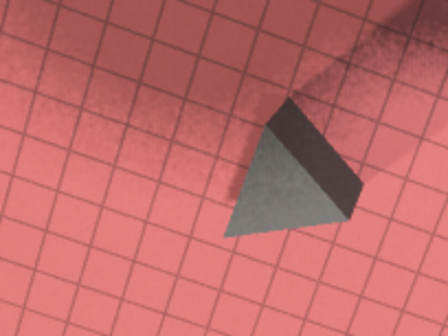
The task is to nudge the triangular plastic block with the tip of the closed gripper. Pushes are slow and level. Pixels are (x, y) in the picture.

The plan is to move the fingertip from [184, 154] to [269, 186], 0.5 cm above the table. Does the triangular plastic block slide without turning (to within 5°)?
No.
